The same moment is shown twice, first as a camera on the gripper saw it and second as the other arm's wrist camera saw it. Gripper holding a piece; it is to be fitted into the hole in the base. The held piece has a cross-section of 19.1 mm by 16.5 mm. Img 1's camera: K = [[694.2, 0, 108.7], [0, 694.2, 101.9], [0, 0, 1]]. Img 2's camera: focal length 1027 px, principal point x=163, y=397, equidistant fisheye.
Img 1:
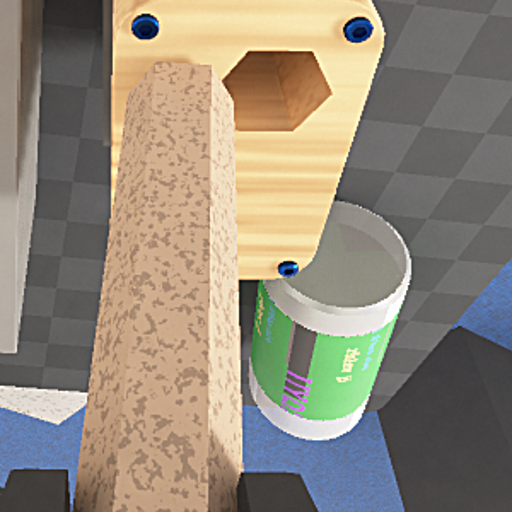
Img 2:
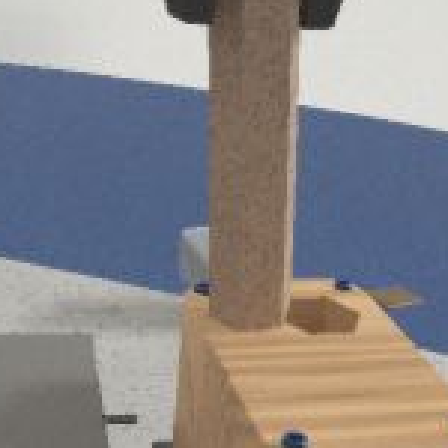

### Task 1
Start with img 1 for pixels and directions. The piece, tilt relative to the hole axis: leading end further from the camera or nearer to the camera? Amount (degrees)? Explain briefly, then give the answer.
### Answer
If it were straight, the piece would be seen about 41° from end-on
It's seen about 43° from end-on
Its rear end leans 43 - 41 = 2° further from the camera, so its leading end points nearer to the camera
Answer: 2° nearer
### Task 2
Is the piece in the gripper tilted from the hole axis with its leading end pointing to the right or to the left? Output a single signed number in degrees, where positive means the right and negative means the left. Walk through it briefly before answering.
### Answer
Leading end at x=180, y=95
50 mm back along its center line: x=166, y=358
If it were straight, that would be at x=206, y=350
The difference has a component of 41.8 px to the left
At about 7.75 px/mm, that's 41.8 / 7.75 = 5.4 mm
Its rear end leans asin(5.4 / 50) = 6° that way, so its leading end points to the right
Answer: +6
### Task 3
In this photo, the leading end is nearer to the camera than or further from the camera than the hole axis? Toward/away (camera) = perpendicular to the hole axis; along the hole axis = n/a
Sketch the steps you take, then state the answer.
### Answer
Img 1: leading end at x=180, y=95, hole at x=271, y=93
Img 2: leading end at x=249, y=312, hole at x=317, y=314
Let g be the gap along the axis, d the offset away from img 1's camera, and s the offset to the right in img 1
s ≈ -16.2 mm
In img 1 it looks -3.5 mm out along the axis: 0.67 g + 0.74 d + 0.07 s = -3.5
In img 2 it looks -1.9 mm out along the axis: 0.91 g - 0.33 d + 0.25 s = -1.9
Solving: g = 0.9 mm, d = -4.0 mm
Answer: Nearer
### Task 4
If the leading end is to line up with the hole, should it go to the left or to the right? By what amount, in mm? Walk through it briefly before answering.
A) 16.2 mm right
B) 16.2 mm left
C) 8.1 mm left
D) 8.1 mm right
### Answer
Leading end at x=180, y=95, hole at x=271, y=93
Gap along the axis ≈ 1.0 mm
Pushed straight in, it lands at x=180, y=91
Its miss has a component of 90.2 px to the left
Scale that way ≈ 5.56 px/mm
Offset = 90.2 / 5.56 = 16.2 mm
Answer: A
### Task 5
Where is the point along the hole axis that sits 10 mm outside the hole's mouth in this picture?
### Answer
x=281, y=130
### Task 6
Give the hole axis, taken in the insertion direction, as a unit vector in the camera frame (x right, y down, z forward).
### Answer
[0.01, -0.66, 0.76]
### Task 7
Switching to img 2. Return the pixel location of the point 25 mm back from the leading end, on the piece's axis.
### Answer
x=251, y=212
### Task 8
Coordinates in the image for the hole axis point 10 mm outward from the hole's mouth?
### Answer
x=323, y=274
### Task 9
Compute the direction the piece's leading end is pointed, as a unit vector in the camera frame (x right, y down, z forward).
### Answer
[0.02, 0.82, 0.57]
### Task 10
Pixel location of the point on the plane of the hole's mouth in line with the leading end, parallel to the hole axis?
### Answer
x=249, y=316
